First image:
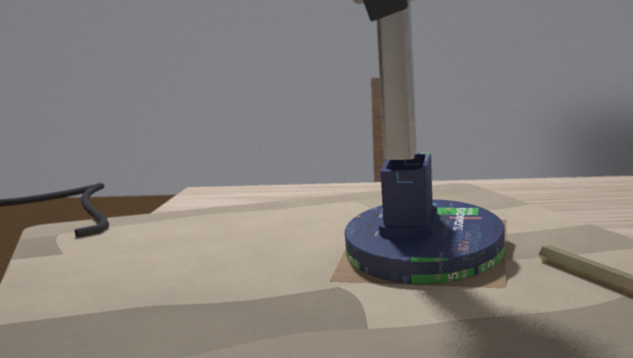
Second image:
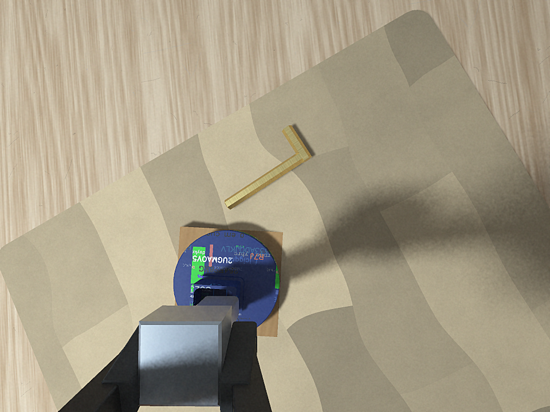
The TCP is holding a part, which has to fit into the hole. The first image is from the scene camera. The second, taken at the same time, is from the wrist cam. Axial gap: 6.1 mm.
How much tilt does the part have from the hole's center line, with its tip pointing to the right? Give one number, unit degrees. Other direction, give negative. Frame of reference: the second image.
0
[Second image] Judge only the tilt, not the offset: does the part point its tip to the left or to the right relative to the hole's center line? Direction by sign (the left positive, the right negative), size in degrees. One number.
0
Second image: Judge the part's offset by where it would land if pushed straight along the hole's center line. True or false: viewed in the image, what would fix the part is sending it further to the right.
False
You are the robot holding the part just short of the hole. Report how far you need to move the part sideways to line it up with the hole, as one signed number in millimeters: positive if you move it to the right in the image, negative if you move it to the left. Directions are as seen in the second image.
-5.8 mm
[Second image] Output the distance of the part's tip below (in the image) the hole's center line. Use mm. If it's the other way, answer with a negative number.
+1.8
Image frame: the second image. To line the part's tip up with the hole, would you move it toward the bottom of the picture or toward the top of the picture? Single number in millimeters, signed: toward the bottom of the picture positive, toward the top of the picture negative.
-1.8
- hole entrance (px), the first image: (406, 161)
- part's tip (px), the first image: (400, 152)
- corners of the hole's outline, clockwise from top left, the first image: (392, 154), (426, 153), (421, 170), (384, 170)
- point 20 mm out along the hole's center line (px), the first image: (404, 117)
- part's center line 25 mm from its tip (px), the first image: (397, 95)
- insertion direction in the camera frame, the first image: [0.08, 0.94, 0.32]
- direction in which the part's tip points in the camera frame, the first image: [0.08, 0.94, 0.32]
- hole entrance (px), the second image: (212, 302)
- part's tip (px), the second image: (221, 307)
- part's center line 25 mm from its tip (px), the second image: (213, 317)
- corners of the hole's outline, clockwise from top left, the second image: (194, 287), (233, 289), (231, 316), (192, 314)
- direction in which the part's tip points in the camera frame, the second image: [0.01, 0.05, 1.00]
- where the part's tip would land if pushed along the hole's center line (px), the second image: (222, 305)
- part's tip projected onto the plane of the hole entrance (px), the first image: (401, 166)
